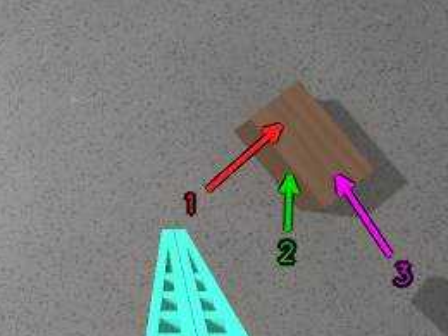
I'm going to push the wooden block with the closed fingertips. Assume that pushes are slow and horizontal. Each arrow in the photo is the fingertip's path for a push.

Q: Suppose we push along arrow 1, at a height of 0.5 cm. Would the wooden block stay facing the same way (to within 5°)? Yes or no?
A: No
